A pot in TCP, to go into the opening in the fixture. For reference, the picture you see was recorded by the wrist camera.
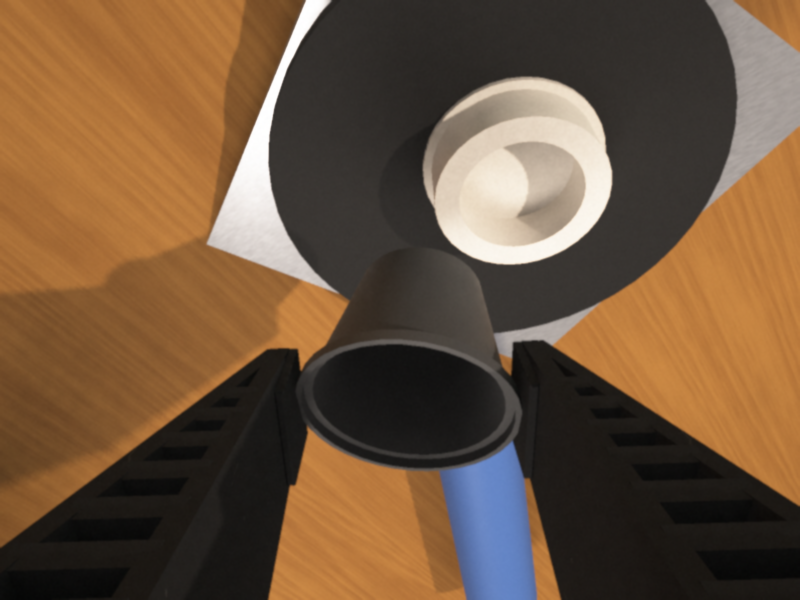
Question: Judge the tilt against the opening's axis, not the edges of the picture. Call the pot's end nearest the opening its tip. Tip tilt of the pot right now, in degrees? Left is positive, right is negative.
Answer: -7°
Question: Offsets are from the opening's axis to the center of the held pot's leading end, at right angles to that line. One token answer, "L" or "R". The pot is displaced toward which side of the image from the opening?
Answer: L
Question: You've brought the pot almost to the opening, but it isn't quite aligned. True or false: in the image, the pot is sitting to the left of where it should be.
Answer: True
